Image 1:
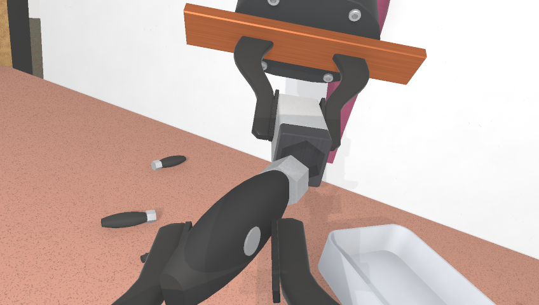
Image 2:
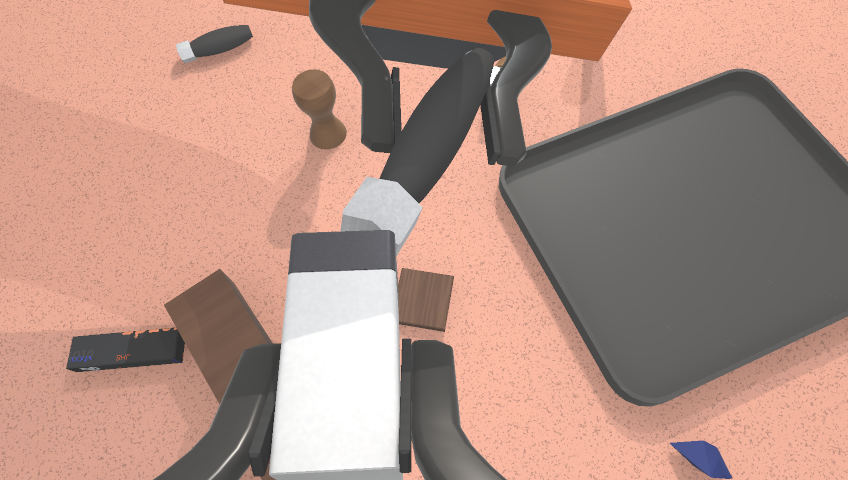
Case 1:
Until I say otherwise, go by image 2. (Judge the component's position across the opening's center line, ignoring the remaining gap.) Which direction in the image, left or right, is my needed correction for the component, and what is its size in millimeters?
Left, 3.4 mm

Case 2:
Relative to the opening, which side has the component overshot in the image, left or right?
Right

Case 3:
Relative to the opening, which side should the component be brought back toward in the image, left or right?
Left

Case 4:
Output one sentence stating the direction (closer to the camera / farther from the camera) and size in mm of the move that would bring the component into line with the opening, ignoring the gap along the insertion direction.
Move it 1.5 mm closer to the camera.

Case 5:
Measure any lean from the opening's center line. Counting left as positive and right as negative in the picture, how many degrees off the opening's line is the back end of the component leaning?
-29°
